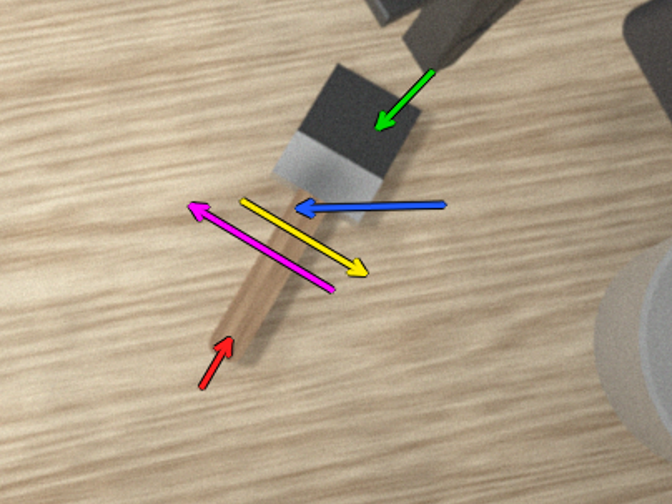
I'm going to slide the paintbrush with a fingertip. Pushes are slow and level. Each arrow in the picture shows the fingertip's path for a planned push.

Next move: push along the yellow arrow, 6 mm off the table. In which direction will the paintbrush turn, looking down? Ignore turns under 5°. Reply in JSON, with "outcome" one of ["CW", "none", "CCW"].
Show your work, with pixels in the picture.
The push goes from (242, 201) to (364, 273).
In the picture, it goes mostly right.
The center of mass is at (317, 191).
The push's line passes below the center of mass.
Pushing right, below the center of mass, turns it counterclockwise.
Answer: {"outcome": "CCW"}
